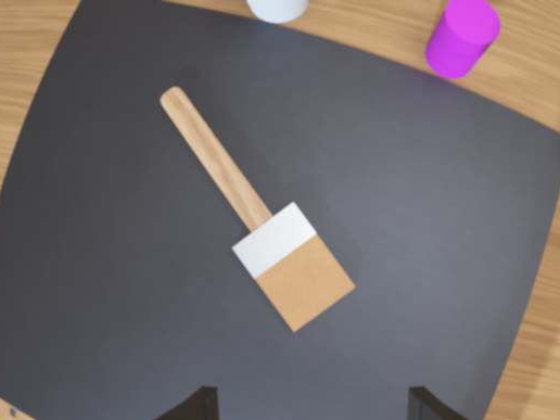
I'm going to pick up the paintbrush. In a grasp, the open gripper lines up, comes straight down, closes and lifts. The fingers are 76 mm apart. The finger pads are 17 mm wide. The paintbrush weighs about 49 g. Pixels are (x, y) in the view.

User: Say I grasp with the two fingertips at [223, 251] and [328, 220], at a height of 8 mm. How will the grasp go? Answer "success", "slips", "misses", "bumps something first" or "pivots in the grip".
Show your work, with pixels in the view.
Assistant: Way in: clear.
The fingers overlap it by 5 mm from their tips.
Width at the pads: 57 mm
Once gripped, the pads press on it about 10° from head-on.
Weight: about 49 g
Center of mass: [260, 221], 13 mm horizontally from the middle of where it's gripped
The pads can hold that.
Answer: success
